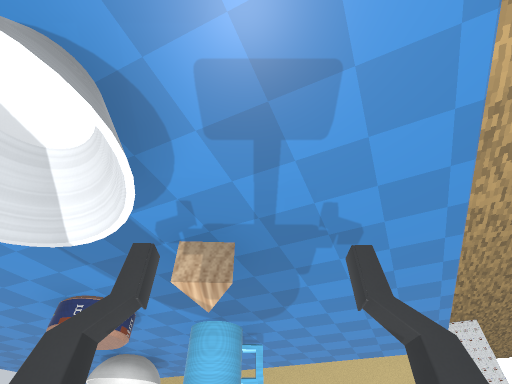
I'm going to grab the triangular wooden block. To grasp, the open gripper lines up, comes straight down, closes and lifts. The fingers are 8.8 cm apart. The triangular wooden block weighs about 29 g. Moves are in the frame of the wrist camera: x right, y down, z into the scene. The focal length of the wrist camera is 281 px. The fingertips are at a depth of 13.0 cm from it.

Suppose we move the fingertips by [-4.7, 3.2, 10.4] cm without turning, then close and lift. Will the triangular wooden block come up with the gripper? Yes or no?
Yes

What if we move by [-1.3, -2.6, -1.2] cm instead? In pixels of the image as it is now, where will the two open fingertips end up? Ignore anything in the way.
[117, 194] and [327, 196]

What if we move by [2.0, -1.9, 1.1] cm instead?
[205, 207] and [381, 209]

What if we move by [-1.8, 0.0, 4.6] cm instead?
[154, 234] and [294, 236]

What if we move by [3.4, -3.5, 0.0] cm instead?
[230, 173] and [421, 175]

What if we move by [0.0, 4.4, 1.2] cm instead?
[166, 331] and [341, 333]

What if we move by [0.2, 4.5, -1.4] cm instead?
[150, 367] and [364, 368]

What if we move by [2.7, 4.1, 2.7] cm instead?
[223, 313] and [381, 314]

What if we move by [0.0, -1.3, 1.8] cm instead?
[169, 218] and [336, 219]
